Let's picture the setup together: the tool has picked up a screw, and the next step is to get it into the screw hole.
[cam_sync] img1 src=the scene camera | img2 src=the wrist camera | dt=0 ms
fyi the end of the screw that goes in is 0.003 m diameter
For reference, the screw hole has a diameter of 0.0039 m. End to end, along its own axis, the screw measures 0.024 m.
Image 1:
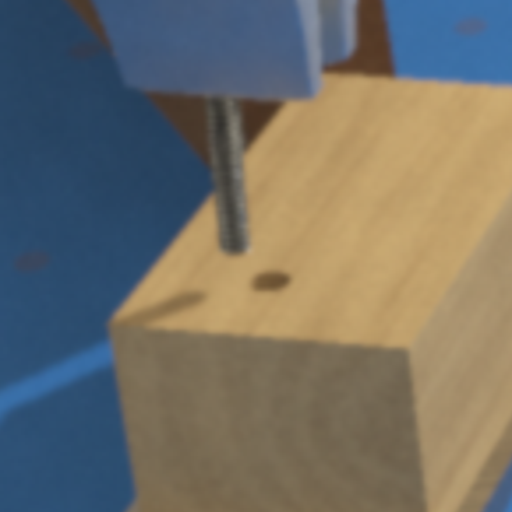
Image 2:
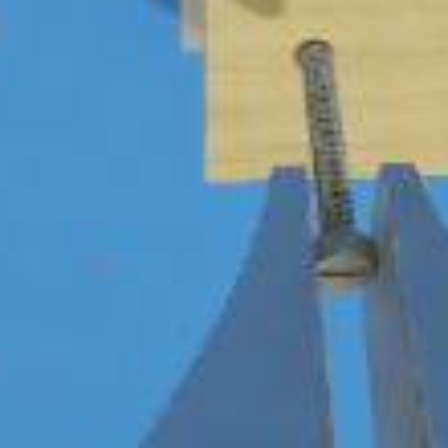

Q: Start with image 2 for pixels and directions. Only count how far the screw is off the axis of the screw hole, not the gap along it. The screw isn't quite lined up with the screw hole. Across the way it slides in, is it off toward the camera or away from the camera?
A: toward

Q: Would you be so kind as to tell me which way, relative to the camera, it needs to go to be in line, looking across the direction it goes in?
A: Away from the camera

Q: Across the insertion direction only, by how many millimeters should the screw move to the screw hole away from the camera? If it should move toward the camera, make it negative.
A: +2.9 mm

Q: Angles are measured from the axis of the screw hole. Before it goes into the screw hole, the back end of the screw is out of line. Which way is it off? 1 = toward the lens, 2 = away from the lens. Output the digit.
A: 2
